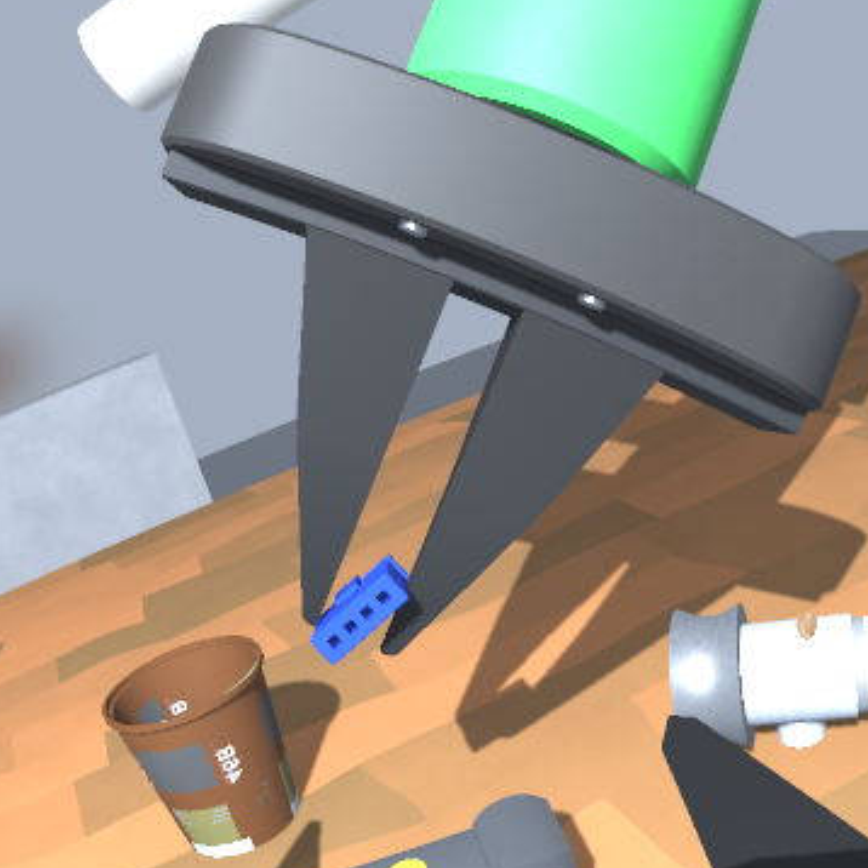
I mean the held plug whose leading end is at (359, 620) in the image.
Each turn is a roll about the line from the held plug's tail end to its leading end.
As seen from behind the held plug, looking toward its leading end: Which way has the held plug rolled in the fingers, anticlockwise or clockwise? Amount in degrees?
25° anticlockwise
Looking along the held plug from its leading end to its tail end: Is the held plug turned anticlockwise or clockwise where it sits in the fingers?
clockwise
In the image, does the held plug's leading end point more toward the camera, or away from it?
toward
